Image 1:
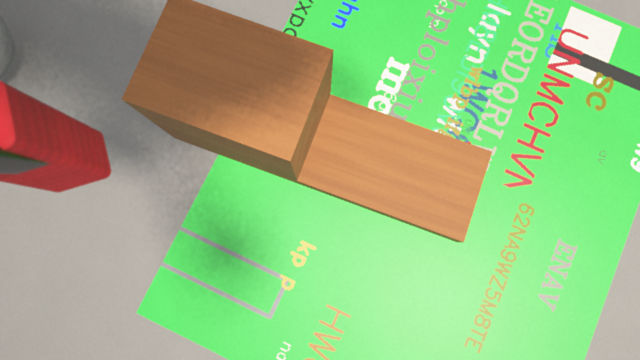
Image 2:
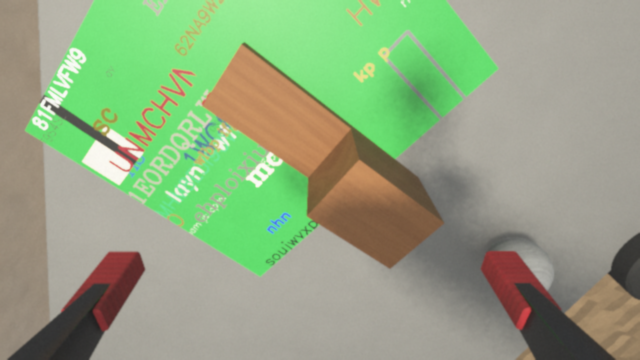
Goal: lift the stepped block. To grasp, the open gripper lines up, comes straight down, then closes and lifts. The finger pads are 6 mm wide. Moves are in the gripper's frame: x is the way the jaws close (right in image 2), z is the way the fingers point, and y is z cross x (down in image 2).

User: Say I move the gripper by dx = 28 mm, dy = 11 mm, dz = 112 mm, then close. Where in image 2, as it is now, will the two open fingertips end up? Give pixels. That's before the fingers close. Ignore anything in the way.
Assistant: [274, 150] and [444, 151]

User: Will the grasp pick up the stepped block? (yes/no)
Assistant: no
